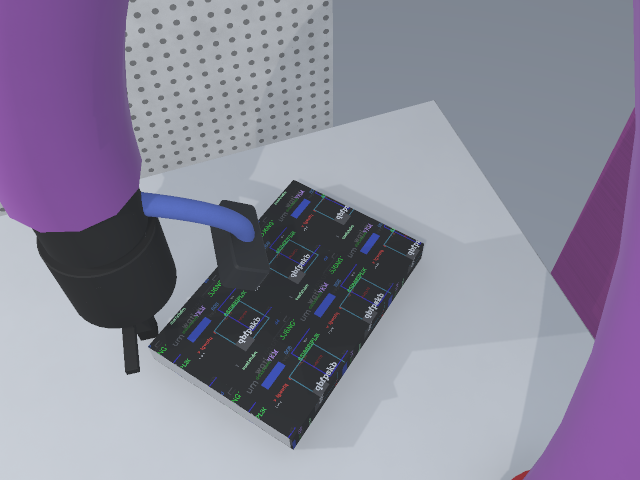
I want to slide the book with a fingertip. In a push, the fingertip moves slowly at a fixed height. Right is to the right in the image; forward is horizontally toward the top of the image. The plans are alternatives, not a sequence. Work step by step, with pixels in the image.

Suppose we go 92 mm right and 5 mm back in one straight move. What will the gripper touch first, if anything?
Path of the gripper's tip: (149, 332) to (267, 337)
Height above the table: 9 mm to 9 mm
After 6 mm, a finger hits the book at (162, 329).
Answer: The book

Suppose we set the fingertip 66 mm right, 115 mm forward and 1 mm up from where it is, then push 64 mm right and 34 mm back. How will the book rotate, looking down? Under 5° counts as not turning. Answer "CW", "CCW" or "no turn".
Center of mass: (293, 299)
Path: (243, 213) to (317, 244)
Looking along the push, its line passes 56 mm left of the center of mass.
Pushing on the left turns it clockwise.
Answer: CW

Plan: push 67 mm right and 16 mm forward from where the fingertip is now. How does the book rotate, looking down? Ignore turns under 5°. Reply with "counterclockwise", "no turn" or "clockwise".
Center of mass: (293, 299)
Path: (149, 332) to (236, 313)
The line of the push goes through the center of mass.
The fingertip meets that side 47° from head-on, so it slides along it, and the force ends up right of the center of mass.
That turns it counterclockwise.
Answer: counterclockwise

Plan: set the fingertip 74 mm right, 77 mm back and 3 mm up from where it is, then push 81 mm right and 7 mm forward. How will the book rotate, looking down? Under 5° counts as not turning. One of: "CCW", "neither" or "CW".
Center of mass: (293, 299)
Path: (236, 428) to (351, 417)
Looking along the push, its line passes 101 mm right of the center of mass.
Pushing on the right turns it counterclockwise.
Answer: CCW

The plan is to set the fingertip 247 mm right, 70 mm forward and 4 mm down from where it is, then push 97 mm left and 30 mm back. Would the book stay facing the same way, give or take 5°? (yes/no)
Center of mass: (293, 299)
Path: (455, 257) to (341, 288)
Looking along the push, its line passes 1 mm right of the center of mass.
The fingertip meets that side 50° from head-on, so it slides along it, and the force ends up right of the center of mass.
That turns it counterclockwise.
Answer: no
